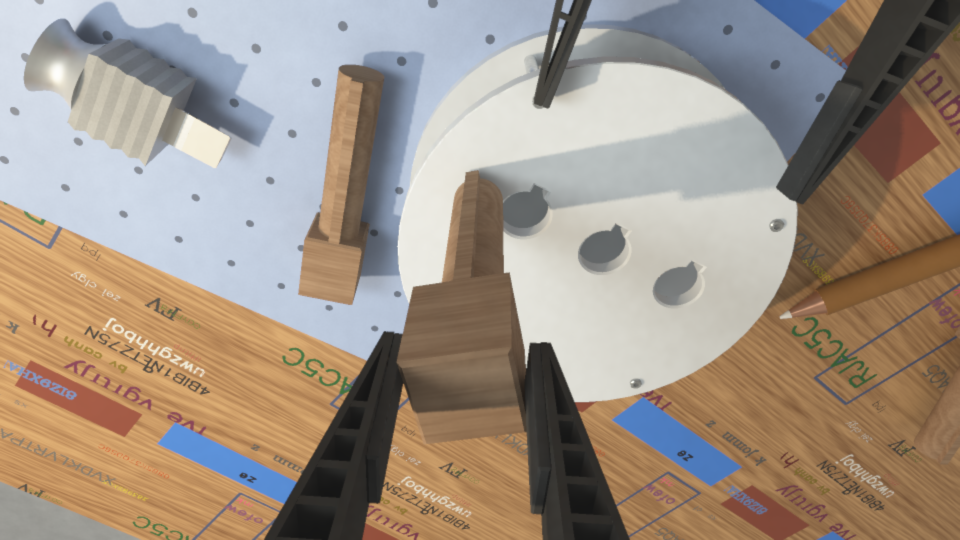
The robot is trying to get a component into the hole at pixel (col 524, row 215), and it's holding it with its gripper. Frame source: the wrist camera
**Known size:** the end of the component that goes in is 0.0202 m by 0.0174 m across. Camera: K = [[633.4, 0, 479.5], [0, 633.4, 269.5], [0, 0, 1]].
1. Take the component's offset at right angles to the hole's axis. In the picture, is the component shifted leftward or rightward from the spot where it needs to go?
It's shifted leftward.
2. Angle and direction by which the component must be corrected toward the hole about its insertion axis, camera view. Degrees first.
38° clockwise
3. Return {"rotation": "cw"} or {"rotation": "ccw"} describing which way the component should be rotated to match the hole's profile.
{"rotation": "cw"}
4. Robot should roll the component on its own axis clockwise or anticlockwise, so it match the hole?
clockwise
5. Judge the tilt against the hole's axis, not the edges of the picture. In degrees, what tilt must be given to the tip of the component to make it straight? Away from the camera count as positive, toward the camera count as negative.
-3°
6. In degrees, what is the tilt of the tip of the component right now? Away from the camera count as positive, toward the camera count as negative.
+3°
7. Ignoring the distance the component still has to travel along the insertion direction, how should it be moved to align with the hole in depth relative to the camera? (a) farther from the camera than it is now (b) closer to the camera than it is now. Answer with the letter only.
a
